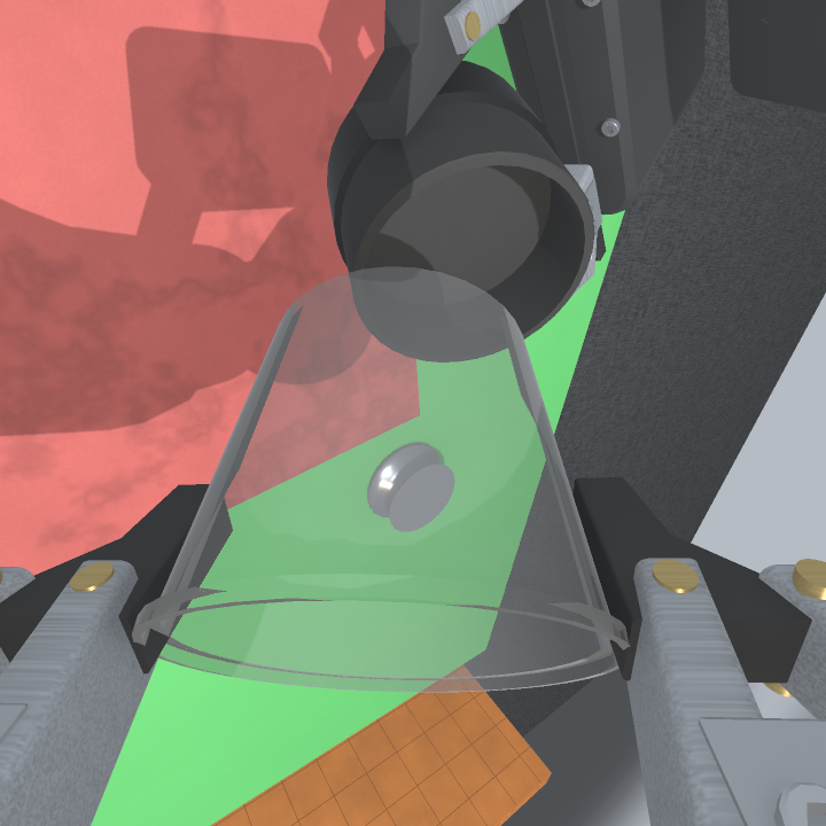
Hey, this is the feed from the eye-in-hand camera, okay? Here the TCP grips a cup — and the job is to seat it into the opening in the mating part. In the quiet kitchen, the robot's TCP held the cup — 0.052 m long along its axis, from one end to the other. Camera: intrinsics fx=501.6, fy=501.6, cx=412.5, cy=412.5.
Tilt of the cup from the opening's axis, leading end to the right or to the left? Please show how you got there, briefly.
Leading end at (400, 367)
50 mm back along its center line: (386, 644)
If it were straight, that would be at (466, 635)
The difference has a component of 77.9 px to the left
At about 7.2 px/mm, that's 77.9 / 7.2 = 10.8 mm
Its tail end leans asin(10.8 / 50) = 12° that way, so its leading end points to the right
=> right
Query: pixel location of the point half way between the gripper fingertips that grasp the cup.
(395, 506)
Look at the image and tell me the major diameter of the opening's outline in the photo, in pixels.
235
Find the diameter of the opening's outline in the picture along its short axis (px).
175
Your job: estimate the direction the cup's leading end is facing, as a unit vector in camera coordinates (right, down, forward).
[0.02, -0.81, 0.58]
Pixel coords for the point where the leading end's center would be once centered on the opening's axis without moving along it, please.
(504, 346)
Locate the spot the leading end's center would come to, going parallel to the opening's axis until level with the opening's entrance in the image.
(382, 295)
